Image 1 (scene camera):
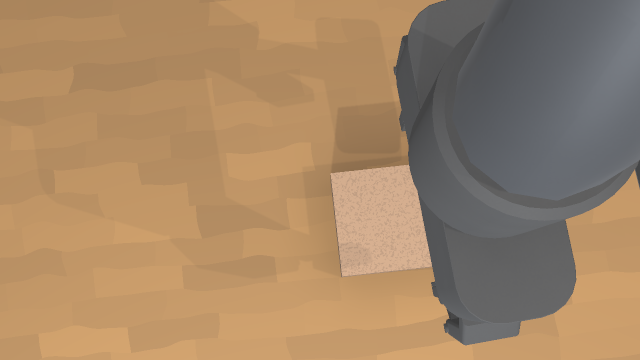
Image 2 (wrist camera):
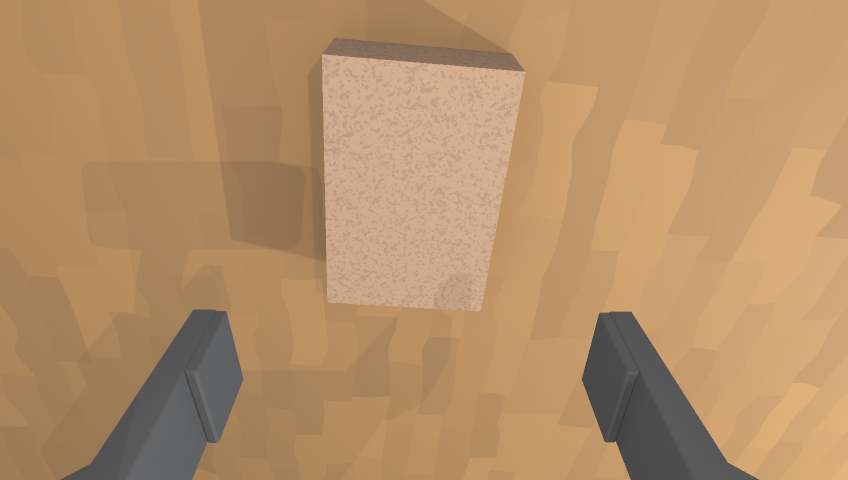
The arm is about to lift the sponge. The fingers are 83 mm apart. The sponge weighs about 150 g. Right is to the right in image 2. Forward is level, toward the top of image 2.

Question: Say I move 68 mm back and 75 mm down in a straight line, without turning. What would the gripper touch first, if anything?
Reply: Nothing
